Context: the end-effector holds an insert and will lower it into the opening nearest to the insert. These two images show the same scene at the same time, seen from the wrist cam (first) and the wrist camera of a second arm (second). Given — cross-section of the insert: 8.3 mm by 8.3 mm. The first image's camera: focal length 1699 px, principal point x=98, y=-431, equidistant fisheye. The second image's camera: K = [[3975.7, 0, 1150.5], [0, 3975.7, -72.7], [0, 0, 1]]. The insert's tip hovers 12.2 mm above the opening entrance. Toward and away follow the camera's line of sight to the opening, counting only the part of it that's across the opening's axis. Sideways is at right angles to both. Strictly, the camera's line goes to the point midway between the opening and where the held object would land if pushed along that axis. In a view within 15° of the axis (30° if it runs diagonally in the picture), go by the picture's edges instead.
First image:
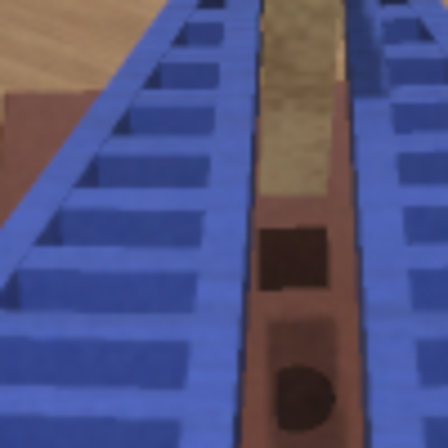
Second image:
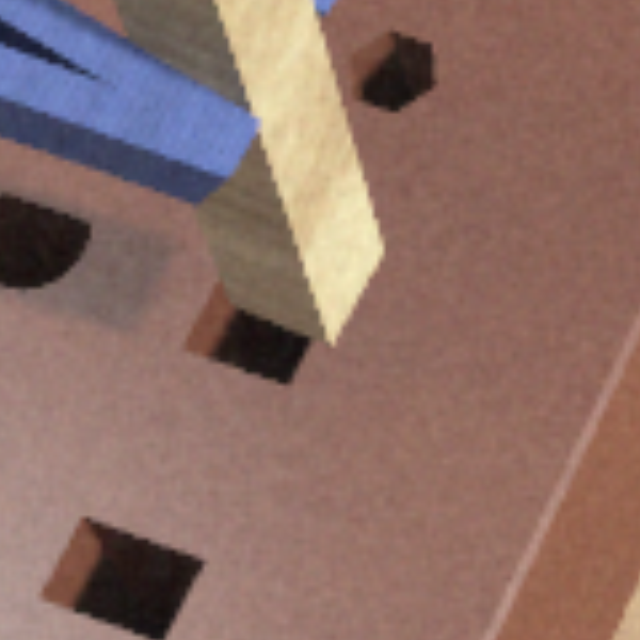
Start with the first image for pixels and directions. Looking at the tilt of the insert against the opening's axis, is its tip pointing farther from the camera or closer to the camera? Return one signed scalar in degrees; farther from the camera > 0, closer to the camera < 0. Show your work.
Tip at x=293, y=168
30 mm back along its center line: x=300, y=15
If it were straight, that would be at x=291, y=35
The difference has a component of 20.0 px farther from the camera
At about 7.26 px/mm, that's 20.0 / 7.26 = 2.8 mm
Its upper end leans asin(2.8 / 30) = 5° that way, so its tip points closer to the camera
=> -5

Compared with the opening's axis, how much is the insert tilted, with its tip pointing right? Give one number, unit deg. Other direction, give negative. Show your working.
Tip at x=293, y=168
30 mm back along its center line: x=300, y=15
If it were straight, that would be at x=291, y=35
The difference has a component of 8.8 px right
At about 8.93 px/mm, that's 8.8 / 8.93 = 1.0 mm
Its upper end leans asin(1.0 / 30) = 2° that way, so its tip points left
=> -2

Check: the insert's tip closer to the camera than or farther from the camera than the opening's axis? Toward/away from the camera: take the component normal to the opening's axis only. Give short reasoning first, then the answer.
The first image: tip at x=293, y=168, opening at x=293, y=258
The second image: tip at x=307, y=277, opening at x=262, y=316
Let g be the gap along the axis, d the offset away from the first image's camera, and s the offset to the right in the first image
s ≈ 0.1 mm
In the first image it looks 11.4 mm out along the axis: 0.45 g + 0.89 d = 11.4
In the second image it looks 1.2 mm out along the axis: 0.47 g - 0.68 d - 0.56 s = 1.2
Solving: g = 12.2 mm, d = 6.6 mm
=> farther
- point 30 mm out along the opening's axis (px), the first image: x=292, y=141
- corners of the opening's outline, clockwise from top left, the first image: x=256, y=228, x=327, y=225, x=330, y=287, x=258, y=291
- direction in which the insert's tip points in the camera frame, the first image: [0.06, 0.82, 0.56]
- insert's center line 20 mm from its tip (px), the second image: x=271, y=169
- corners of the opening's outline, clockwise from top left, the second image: x=235, y=247, x=342, y=283, x=288, y=386, x=180, y=348
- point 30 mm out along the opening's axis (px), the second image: x=175, y=133
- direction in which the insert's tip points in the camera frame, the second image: [-0.06, 0.45, 0.89]
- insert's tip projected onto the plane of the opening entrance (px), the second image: x=338, y=346
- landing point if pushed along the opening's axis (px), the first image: x=294, y=213

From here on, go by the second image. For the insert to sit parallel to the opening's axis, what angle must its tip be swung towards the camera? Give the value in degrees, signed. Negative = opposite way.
5

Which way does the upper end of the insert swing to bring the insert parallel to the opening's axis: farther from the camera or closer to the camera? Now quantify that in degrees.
5° farther
